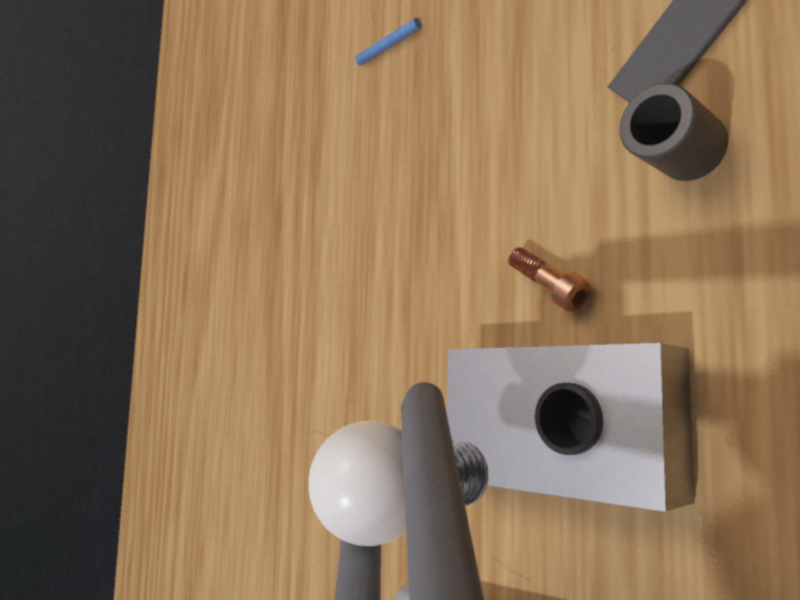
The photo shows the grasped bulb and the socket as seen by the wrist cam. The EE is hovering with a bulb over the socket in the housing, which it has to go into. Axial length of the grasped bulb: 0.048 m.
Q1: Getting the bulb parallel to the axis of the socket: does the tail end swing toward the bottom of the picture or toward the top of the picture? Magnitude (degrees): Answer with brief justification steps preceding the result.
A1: Leading end at (465, 472)
30 mm back along its center line: (384, 480)
If it were straight, that would be at (385, 481)
The difference has a component of 1.2 px toward the top of the picture
At about 4.43 px/mm, that's 1.2 / 4.43 = 0.3 mm
Its tail end leans asin(0.3 / 30) = 1° that way, so its leading end points toward the bottom of the picture
Answer: 1° down
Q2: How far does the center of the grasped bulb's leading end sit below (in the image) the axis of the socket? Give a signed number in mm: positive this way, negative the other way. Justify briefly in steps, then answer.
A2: Leading end at (465, 472), socket at (564, 418)
Gap along the axis ≈ 36.2 mm
Pushed straight in, it lands at (538, 464)
Its miss has a component of 43.5 px toward the bottom of the picture
Scale that way ≈ 3.4 px/mm
Offset = 43.5 / 3.4 = 12.8 mm
Answer: 12.8
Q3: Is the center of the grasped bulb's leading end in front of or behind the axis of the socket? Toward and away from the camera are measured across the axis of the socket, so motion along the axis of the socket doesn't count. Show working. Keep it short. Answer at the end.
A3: Leading end at (465, 472), socket at (564, 418)
Gap along the axis ≈ 36.2 mm
Pushed straight in, it lands at (538, 464)
Its miss has a component of 31.1 px away from the viewer
Scale that way ≈ 2.89 px/mm
Offset = 31.1 / 2.89 = 10.8 mm
Answer: Behind
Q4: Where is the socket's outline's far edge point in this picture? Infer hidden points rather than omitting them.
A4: (539, 420)
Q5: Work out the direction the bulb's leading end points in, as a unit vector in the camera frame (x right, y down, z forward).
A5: [0.70, 0.13, 0.70]
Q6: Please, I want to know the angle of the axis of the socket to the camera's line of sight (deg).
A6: 30
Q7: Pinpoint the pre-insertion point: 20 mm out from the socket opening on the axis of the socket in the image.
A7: (527, 419)
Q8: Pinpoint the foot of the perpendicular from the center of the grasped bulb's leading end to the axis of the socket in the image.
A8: (492, 420)
